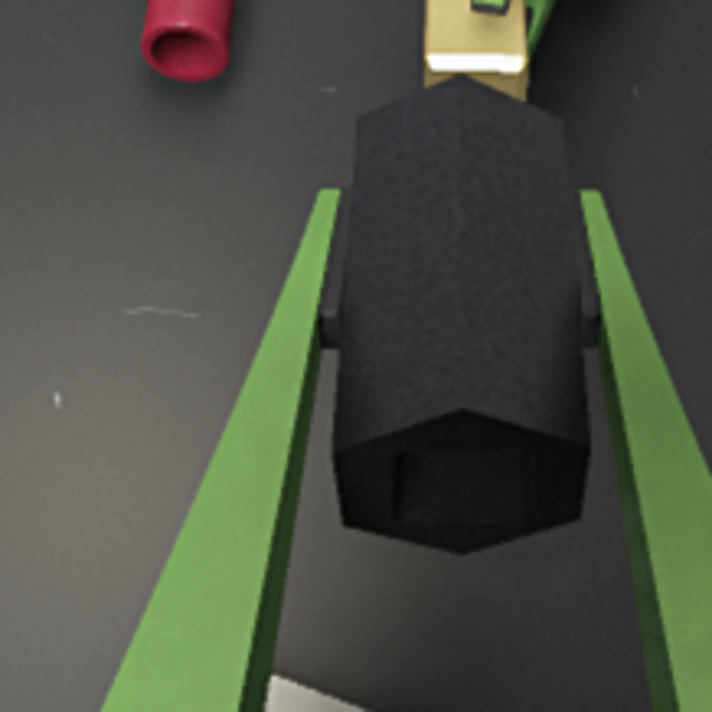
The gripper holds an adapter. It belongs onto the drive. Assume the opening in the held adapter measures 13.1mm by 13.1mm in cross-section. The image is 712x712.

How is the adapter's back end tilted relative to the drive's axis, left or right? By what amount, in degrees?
right, 0.2°
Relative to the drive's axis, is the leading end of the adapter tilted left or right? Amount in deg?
left, 0.2°
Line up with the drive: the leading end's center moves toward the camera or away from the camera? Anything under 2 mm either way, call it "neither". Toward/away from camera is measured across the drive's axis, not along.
neither
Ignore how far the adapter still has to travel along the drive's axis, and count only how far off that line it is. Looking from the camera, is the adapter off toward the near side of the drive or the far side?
Near side
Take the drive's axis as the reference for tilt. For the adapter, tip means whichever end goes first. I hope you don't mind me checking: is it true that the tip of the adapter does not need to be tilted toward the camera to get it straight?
Yes
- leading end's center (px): [460, 158]
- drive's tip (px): [475, 102]
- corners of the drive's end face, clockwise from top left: [432, 67], [519, 68], [516, 135], [433, 134]
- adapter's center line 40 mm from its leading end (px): [462, 451]
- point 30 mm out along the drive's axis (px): [478, 277]
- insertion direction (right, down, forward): [-0.07, -0.72, 0.69]
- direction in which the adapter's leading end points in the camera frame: [-0.07, -0.75, 0.65]
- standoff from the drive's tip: 12.2 mm
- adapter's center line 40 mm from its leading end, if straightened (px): [461, 440]
